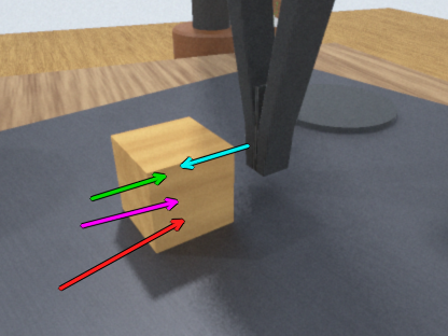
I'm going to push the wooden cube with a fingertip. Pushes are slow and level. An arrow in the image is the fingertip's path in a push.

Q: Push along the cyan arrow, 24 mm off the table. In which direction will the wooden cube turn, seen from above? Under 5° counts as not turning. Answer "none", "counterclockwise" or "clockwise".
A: none
